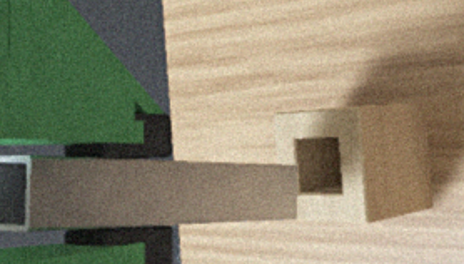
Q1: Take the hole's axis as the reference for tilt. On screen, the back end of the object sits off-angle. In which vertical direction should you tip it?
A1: Down
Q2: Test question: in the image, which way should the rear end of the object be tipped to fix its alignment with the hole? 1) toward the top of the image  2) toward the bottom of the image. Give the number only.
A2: 2
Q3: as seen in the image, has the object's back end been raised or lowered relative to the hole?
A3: it's been raised.
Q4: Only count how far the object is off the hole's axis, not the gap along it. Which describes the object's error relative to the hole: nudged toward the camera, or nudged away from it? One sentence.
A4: It's nudged away from the camera.
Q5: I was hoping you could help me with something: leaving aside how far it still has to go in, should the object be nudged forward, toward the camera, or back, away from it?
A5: forward
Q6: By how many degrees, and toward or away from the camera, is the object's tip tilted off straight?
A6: 5.9 degrees, away from the camera.
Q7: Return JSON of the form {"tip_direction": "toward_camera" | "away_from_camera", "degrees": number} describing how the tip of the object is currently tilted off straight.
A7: {"tip_direction": "away_from_camera", "degrees": 5.9}
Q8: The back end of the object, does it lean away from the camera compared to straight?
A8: No
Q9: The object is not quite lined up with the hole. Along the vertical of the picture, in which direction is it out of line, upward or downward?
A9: Downward
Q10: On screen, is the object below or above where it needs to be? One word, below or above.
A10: below
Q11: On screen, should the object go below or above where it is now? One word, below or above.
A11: above
